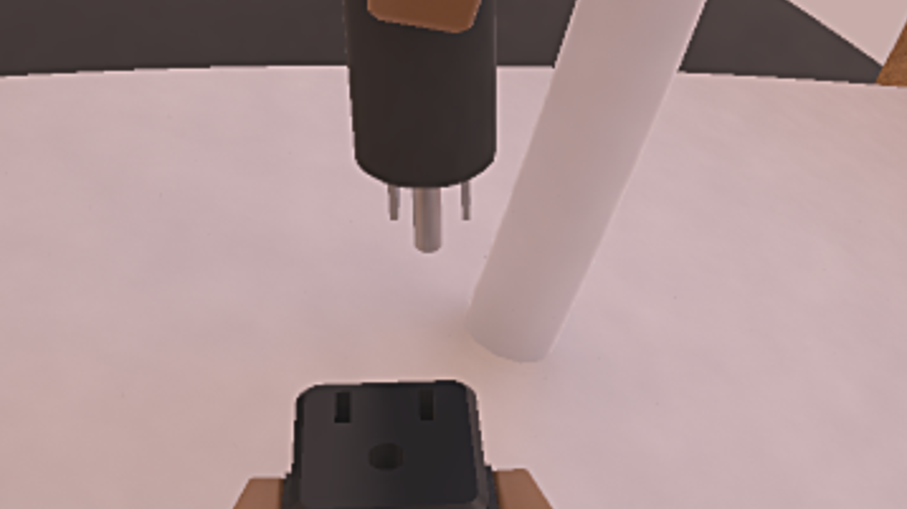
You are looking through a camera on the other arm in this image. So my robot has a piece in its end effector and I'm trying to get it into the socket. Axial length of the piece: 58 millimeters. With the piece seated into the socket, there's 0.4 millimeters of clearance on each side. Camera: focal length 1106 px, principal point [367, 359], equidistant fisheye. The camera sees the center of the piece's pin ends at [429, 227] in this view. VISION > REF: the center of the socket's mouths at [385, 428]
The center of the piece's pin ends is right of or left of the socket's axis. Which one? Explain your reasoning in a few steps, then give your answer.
Tip at [429, 227], socket at [385, 428]
Gap along the axis ≈ 7.3 mm
Pushed straight in, it lands at [429, 262]
Its miss has a component of 46.6 px right
Scale that way ≈ 6.14 px/mm
Offset = 46.6 / 6.14 = 7.6 mm
Answer: right

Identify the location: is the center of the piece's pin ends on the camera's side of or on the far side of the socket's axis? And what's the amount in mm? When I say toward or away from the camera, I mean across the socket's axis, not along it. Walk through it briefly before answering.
Tip at [429, 227], socket at [385, 428]
Gap along the axis ≈ 7.3 mm
Pushed straight in, it lands at [429, 262]
Its miss has a component of 164.7 px away from the camera
Scale that way ≈ 3.79 px/mm
Offset = 164.7 / 3.79 = 43.5 mm
Answer: 43.5 mm to the far side

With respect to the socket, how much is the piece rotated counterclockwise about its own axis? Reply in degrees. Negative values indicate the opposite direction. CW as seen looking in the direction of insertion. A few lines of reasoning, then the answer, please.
Across its tip, its midline runs from [389, 227] to [470, 227]
Matched to the socket, that would run from [389, 229] to [470, 225]
So it's rolled about 5° clockwise
Answer: -5

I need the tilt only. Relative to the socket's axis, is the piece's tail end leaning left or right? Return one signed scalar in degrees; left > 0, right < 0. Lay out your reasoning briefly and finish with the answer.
Tip at [429, 227]
30 mm back along its center line: [423, 73]
If it were straight, that would be at [428, 71]
The difference has a component of 4.7 px left
At about 6.25 px/mm, that's 4.7 / 6.25 = 0.8 mm
Its tail end leans asin(0.8 / 30) = 2° that way, so its tip points right
Answer: +2

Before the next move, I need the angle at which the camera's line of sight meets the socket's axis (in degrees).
47

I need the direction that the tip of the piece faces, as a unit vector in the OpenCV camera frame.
[0.06, 0.76, 0.65]

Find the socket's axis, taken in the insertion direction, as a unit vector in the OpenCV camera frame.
[0.04, 0.77, 0.63]

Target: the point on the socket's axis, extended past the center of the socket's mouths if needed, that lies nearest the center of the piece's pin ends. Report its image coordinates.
[384, 391]

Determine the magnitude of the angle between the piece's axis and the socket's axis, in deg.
2

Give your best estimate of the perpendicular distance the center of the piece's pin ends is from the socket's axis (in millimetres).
44.1
